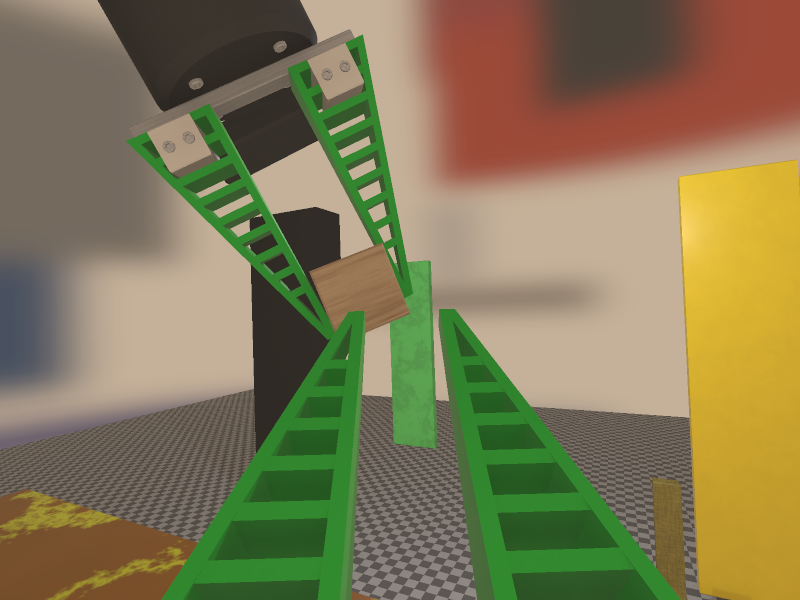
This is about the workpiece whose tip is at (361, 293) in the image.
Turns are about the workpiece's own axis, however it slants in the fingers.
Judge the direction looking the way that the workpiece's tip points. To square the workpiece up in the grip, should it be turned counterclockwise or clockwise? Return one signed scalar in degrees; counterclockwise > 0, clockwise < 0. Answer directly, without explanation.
-6
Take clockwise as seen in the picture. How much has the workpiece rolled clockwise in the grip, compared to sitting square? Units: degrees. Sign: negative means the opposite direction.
6
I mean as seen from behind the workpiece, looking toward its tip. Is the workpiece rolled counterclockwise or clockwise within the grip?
Counterclockwise
